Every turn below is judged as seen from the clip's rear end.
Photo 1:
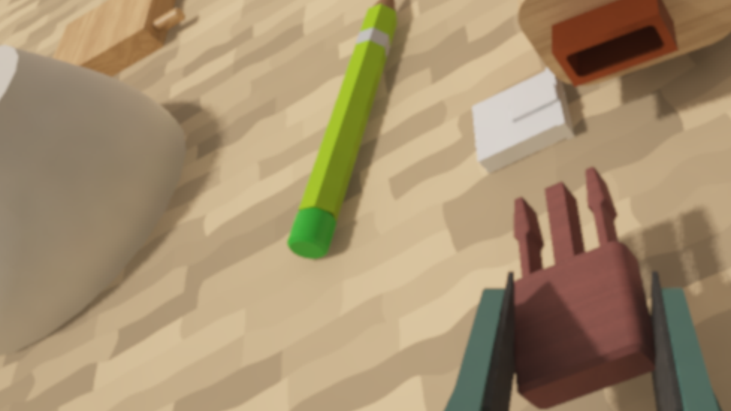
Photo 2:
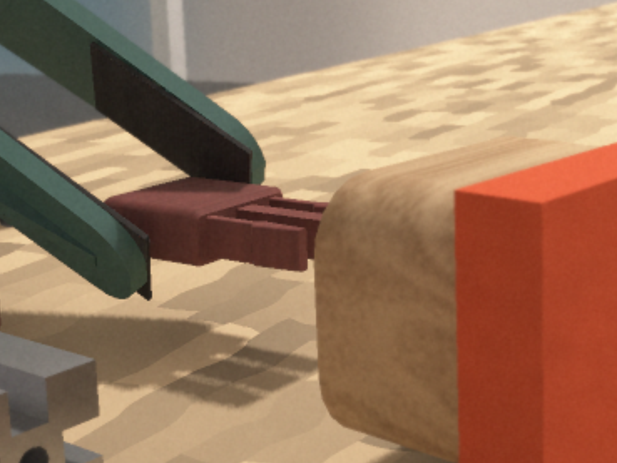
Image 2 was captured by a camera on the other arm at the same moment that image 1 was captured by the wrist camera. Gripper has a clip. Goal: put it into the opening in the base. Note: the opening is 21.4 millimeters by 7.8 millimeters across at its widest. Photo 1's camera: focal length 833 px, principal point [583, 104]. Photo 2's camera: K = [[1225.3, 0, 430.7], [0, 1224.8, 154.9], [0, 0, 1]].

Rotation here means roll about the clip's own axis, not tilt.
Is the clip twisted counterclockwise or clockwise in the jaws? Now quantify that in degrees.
counterclockwise, 26 deg
